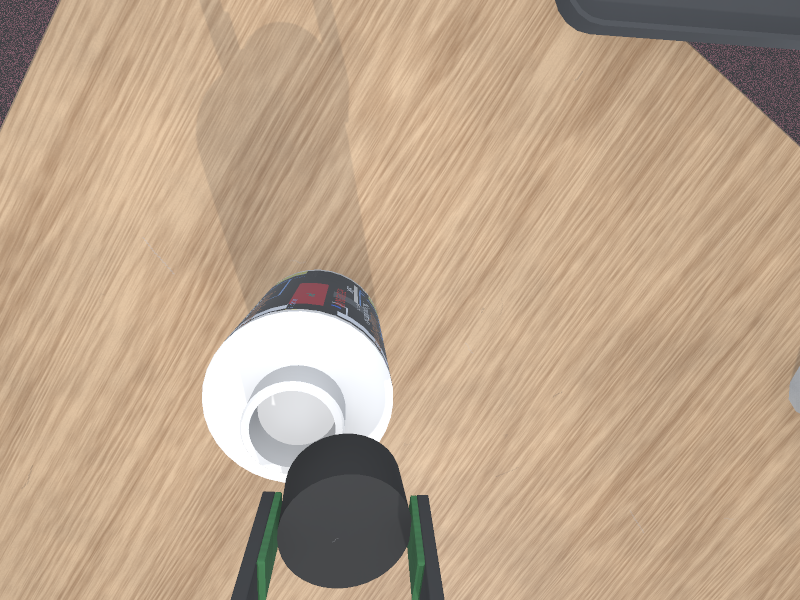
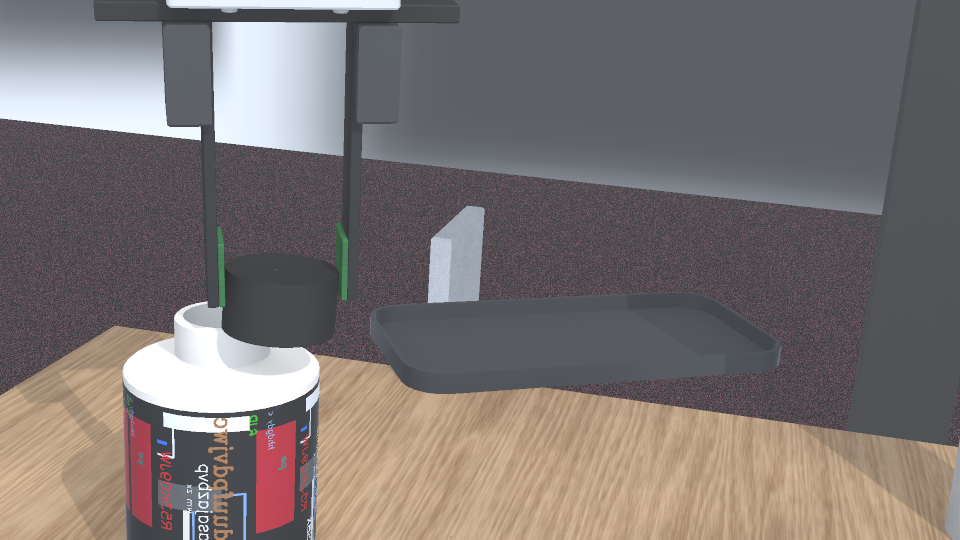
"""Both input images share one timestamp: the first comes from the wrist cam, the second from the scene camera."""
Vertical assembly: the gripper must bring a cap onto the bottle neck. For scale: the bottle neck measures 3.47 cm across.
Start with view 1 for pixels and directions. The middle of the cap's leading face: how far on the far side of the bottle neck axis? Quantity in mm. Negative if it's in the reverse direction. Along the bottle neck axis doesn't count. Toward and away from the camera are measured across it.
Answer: 18.7
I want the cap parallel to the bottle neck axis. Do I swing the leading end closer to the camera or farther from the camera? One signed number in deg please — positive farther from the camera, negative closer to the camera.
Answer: -1
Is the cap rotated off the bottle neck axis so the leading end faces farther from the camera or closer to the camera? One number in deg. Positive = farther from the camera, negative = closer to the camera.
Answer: 1
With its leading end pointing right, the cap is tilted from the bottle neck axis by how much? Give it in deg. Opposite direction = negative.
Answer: -3
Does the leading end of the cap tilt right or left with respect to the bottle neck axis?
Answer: left
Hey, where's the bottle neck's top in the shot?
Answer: x=292, y=429
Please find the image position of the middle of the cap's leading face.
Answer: x=343, y=484
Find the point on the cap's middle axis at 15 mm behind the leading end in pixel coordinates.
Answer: x=345, y=515
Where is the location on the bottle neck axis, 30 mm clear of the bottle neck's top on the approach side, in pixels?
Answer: x=277, y=489
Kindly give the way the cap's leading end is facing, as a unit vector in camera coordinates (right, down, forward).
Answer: [-0.16, -0.23, 0.96]
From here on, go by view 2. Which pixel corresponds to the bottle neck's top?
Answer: x=222, y=314
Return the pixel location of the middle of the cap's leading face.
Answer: x=278, y=329
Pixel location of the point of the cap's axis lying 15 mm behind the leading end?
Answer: x=281, y=288
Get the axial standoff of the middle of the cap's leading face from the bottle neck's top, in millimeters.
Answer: 1.1
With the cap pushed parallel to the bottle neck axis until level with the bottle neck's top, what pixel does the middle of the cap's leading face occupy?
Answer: x=278, y=332
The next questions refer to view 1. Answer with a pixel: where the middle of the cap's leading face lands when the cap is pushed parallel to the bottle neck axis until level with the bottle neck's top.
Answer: x=343, y=482
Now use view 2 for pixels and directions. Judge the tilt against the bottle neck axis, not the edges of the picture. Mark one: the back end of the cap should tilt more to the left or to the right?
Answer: left
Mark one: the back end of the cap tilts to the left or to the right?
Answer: right
